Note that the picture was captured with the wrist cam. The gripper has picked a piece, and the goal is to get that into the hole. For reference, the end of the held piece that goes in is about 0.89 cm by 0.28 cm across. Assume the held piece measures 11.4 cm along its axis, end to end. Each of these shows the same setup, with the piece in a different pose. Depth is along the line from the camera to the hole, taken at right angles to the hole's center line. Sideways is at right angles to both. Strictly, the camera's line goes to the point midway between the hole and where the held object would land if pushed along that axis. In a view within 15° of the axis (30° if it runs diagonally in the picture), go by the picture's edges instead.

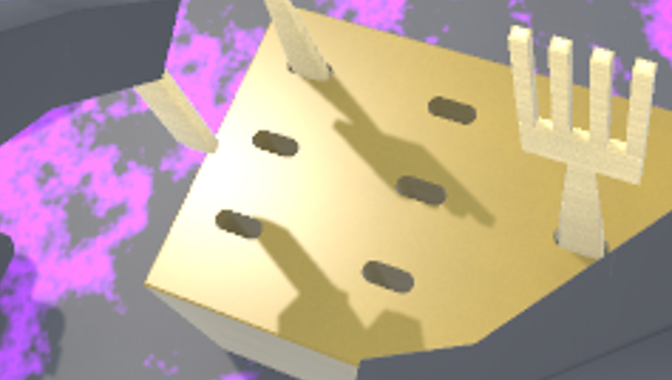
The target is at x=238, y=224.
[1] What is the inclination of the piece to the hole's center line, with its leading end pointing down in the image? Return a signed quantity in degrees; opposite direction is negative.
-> 0

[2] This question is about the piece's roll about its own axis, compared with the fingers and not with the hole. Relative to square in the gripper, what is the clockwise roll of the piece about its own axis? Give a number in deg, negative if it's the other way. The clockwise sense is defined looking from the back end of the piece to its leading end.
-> -4

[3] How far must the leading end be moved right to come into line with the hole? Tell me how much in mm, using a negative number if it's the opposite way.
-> +1.9

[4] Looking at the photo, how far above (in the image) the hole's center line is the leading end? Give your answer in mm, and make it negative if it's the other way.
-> +8.2

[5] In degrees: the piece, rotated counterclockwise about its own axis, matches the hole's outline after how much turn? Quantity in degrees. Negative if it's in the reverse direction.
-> -2
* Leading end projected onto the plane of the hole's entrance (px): x=232, y=185

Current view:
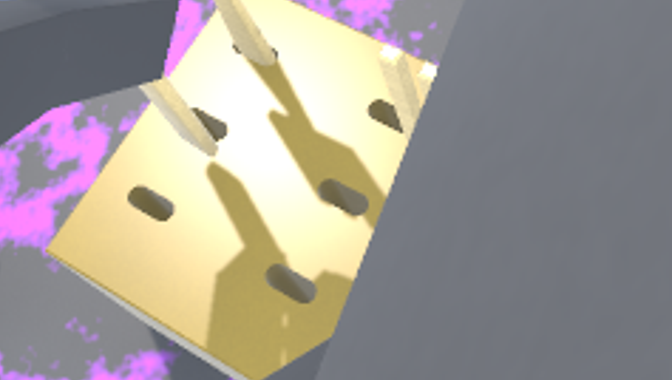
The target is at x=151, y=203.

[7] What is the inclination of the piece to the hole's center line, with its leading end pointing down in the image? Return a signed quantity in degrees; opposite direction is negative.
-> 0

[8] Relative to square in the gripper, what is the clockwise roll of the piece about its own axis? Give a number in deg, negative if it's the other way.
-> +11

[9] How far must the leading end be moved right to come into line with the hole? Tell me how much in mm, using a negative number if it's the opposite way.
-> -11.4

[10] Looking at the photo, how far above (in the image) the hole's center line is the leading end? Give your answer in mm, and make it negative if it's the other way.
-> +8.2

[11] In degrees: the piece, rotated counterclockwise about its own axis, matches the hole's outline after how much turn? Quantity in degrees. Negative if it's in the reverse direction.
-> +4
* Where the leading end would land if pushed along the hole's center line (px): x=213, y=158

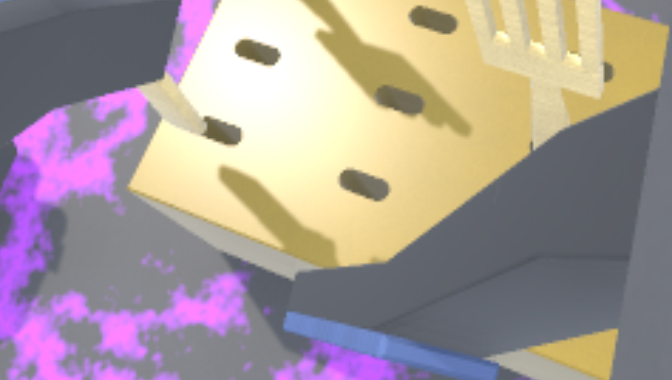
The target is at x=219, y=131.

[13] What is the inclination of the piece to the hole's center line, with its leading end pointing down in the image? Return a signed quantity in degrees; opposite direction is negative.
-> 0

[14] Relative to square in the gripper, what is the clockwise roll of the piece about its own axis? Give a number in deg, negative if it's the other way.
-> 0

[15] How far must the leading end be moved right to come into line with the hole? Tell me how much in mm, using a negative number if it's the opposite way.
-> +1.3

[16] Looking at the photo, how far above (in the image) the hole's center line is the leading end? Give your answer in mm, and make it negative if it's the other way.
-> -3.3

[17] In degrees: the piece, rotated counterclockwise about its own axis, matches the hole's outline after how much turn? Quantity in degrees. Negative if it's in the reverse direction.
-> +1
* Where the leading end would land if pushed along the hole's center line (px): x=212, y=147

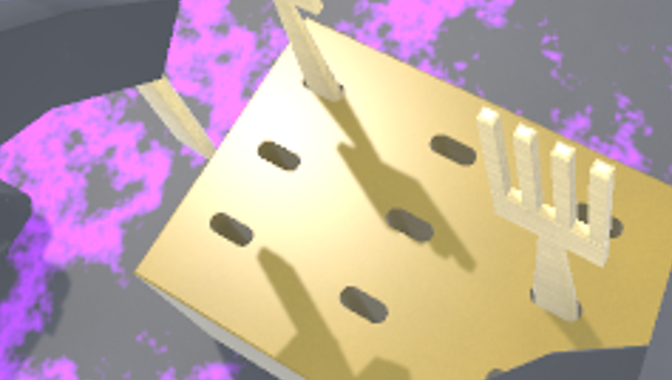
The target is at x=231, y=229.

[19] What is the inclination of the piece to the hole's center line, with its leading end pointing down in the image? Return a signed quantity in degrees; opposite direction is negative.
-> 0

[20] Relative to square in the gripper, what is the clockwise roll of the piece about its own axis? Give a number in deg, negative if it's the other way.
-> +9

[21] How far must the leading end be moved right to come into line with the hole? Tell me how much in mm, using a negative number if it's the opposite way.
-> -1.4

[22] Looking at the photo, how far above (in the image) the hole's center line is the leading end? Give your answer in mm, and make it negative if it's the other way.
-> +6.5

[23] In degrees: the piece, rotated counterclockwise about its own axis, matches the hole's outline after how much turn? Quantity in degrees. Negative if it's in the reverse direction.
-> +2
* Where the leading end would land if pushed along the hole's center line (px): x=239, y=198

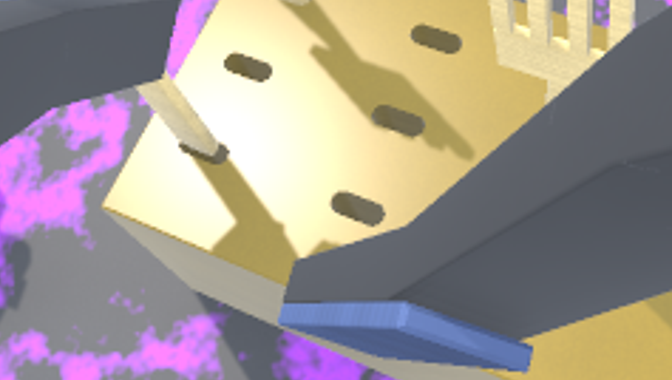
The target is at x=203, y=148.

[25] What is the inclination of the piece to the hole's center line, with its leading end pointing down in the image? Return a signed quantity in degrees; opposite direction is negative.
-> 0

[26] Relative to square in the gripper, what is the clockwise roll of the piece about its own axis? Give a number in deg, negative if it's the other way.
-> 0

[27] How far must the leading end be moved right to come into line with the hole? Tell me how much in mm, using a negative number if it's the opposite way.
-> 0.0

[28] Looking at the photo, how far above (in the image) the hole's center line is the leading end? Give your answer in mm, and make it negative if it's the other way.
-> 0.0

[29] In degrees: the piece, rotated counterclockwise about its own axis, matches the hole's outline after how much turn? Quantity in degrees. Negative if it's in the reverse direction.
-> 0
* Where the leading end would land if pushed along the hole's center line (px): x=203, y=148

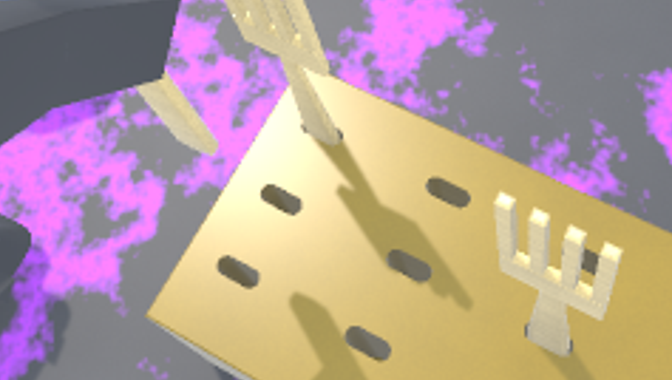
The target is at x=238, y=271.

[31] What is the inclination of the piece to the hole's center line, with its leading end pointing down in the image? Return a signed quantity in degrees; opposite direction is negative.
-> +2

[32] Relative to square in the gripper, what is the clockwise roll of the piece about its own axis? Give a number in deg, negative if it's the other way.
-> 0

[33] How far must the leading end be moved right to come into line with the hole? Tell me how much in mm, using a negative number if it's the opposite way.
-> -2.5

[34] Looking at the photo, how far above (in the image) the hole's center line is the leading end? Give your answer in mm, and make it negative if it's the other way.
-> +12.6

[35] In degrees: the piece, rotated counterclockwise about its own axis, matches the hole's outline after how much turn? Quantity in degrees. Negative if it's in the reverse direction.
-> -5
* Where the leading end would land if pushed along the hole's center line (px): x=253, y=214

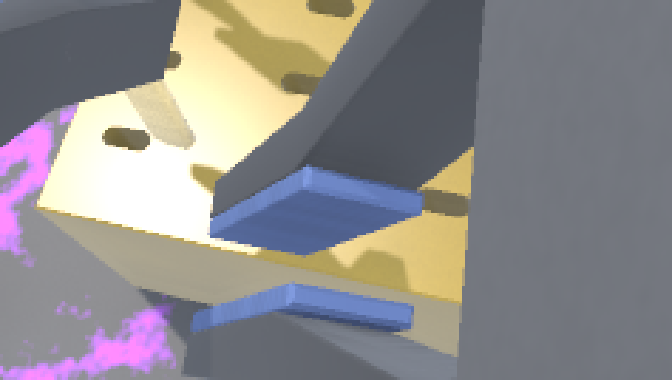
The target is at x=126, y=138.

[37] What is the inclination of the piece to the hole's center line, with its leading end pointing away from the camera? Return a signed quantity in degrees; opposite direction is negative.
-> +5

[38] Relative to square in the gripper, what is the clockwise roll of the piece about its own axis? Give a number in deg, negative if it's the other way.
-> -8

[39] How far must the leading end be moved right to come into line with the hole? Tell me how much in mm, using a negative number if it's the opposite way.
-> -6.6

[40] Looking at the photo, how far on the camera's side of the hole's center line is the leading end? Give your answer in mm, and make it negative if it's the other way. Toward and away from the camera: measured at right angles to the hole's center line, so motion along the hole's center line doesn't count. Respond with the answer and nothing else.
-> +12.5

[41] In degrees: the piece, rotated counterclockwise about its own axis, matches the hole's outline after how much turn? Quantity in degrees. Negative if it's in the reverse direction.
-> +2
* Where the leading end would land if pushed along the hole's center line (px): x=189, y=157
